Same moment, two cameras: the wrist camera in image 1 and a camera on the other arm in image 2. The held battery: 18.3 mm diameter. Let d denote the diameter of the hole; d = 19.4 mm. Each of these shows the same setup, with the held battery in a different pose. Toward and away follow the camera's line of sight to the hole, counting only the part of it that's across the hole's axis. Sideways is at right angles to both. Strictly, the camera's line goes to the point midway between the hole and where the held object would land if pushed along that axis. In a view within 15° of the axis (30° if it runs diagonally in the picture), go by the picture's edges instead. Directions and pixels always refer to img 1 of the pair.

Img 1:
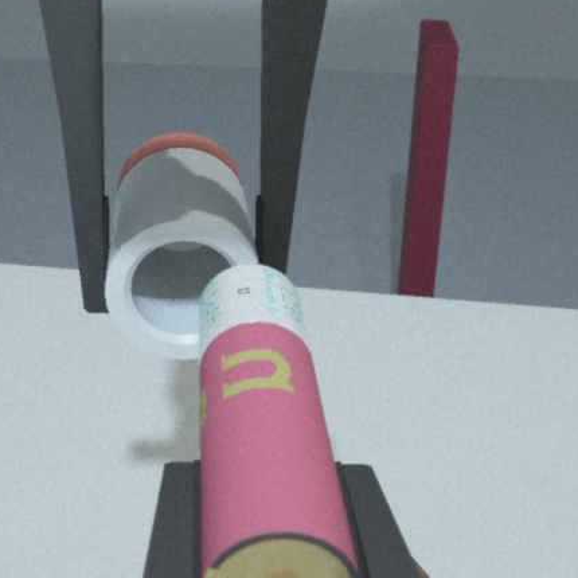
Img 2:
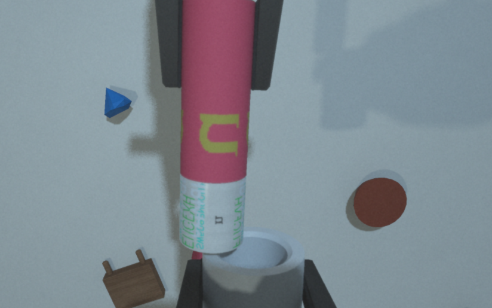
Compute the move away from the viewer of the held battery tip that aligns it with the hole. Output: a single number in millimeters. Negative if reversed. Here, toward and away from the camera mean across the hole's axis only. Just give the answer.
-4
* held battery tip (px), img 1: (249, 308)
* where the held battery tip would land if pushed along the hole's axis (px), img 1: (248, 304)
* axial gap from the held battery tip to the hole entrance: 2 mm

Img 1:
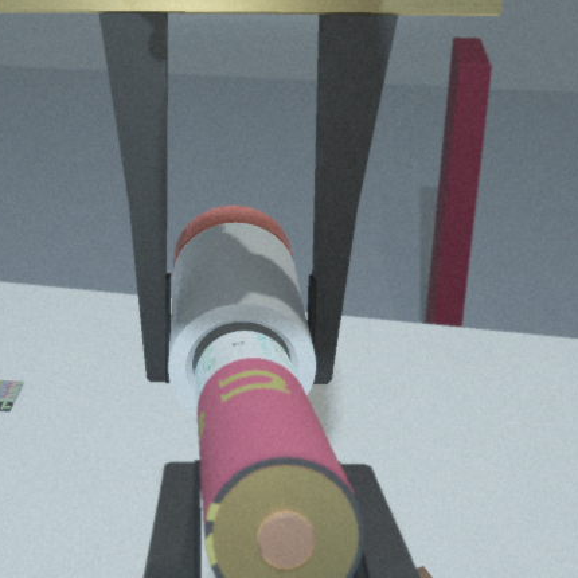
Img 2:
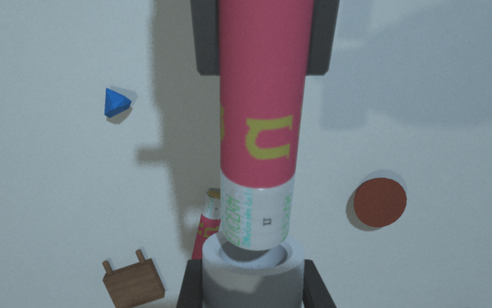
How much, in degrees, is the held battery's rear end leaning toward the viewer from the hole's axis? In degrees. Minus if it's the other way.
18.1
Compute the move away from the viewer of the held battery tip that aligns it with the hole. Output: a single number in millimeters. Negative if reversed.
3
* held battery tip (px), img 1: (244, 379)
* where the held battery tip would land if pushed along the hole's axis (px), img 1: (242, 356)
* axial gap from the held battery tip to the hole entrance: 8 mm

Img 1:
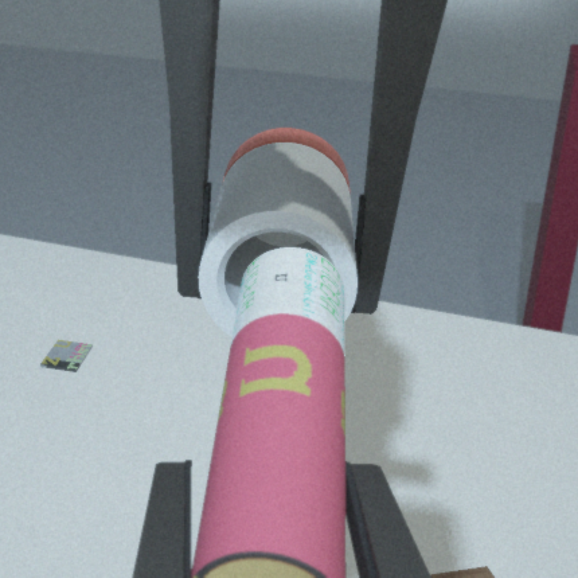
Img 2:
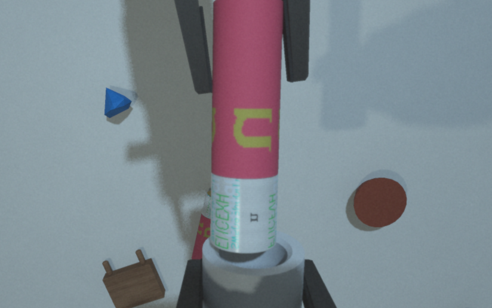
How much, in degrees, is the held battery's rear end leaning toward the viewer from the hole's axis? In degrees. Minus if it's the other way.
-6.4
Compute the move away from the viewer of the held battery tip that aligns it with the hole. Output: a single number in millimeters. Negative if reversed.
0
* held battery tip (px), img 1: (292, 290)
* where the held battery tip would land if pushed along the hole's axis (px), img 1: (292, 284)
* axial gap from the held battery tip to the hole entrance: 2 mm

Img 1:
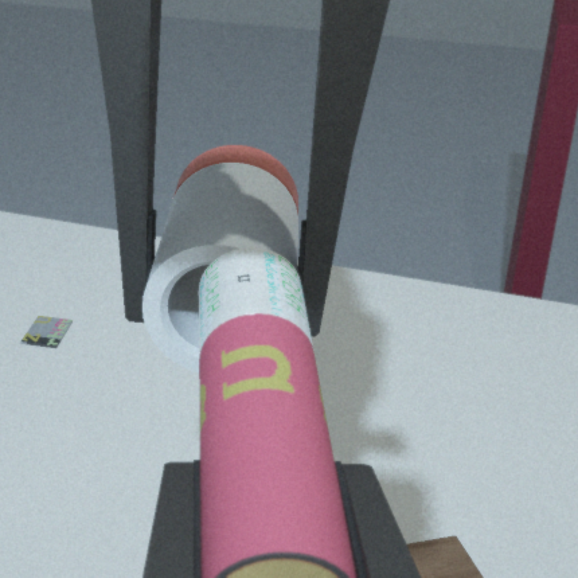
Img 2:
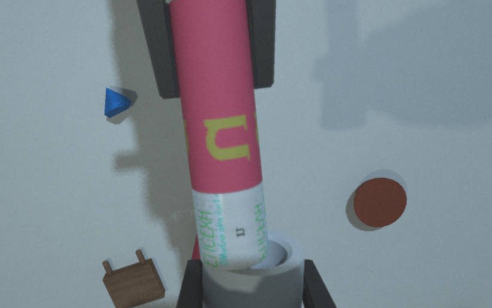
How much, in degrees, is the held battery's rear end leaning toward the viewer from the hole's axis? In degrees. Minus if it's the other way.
-2.3
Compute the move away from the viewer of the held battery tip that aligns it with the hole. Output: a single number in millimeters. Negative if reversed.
7
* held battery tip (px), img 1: (249, 290)
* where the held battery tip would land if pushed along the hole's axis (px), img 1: (250, 285)
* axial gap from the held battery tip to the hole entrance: 2 mm

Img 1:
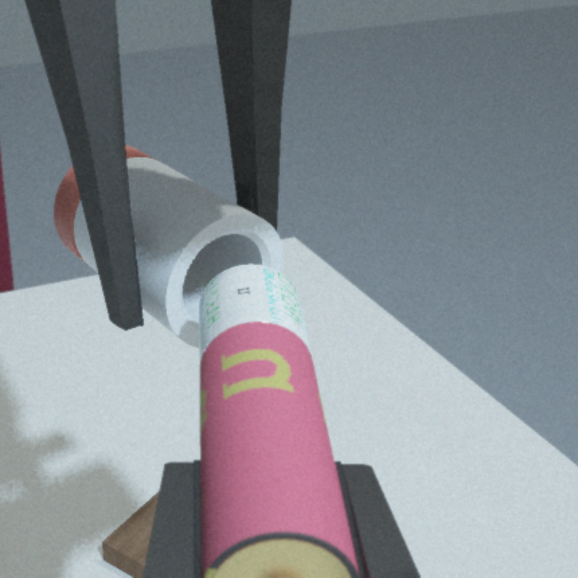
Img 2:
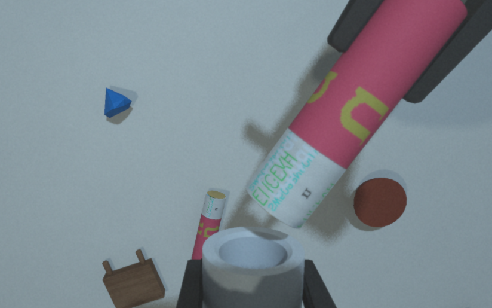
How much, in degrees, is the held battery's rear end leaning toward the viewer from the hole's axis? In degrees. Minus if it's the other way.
26.7
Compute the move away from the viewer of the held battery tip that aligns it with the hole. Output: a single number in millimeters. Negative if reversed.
5
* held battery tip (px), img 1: (249, 308)
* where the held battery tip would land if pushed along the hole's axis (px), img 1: (207, 279)
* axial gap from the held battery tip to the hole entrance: 13 mm

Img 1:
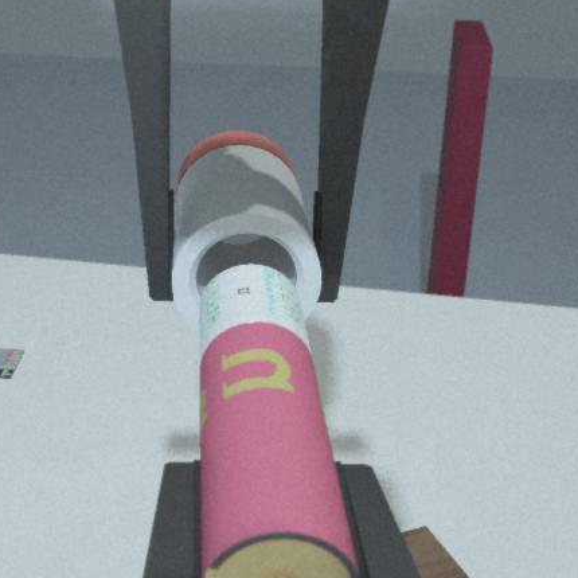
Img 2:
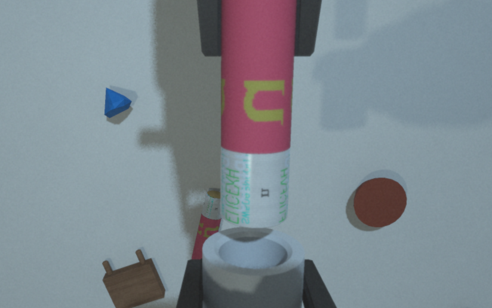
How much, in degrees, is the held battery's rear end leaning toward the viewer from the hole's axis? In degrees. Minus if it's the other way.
0.0
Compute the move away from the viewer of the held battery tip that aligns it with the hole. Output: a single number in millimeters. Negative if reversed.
0
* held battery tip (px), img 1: (249, 308)
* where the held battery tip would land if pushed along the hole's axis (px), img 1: (246, 282)
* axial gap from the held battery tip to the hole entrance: 10 mm
